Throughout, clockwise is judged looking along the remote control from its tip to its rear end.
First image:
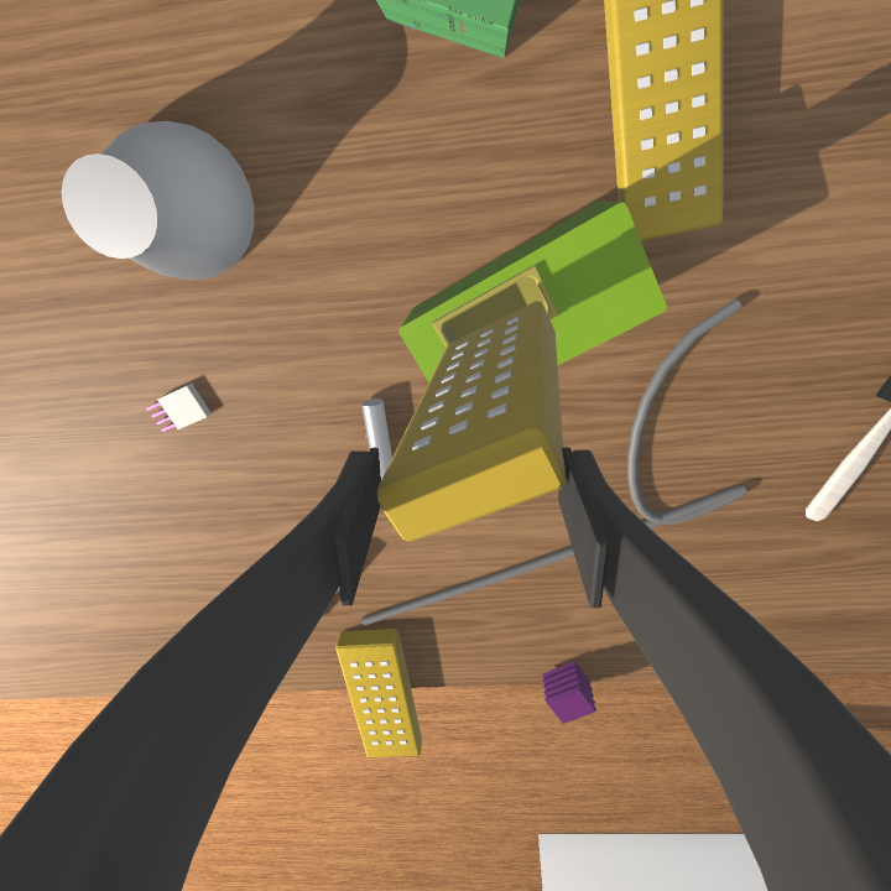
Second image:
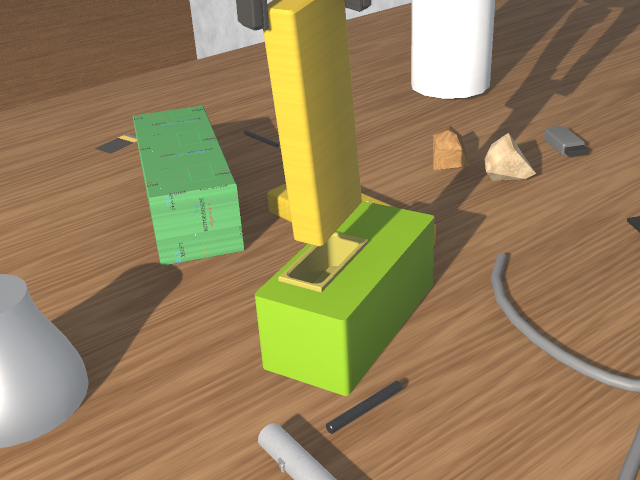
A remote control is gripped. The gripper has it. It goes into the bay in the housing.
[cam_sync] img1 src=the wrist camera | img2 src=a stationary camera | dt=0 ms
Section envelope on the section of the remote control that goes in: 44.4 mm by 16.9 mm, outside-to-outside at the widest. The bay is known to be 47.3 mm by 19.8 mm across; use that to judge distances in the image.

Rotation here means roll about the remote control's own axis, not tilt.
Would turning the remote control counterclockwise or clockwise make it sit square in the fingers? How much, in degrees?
27° counterclockwise
